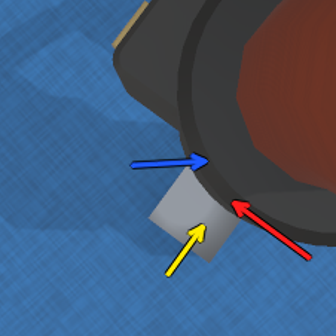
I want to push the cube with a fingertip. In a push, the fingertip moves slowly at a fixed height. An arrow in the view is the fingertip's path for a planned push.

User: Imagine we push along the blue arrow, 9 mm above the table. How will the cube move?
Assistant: It slides, and turns clockwise by about 35° (seen from above).
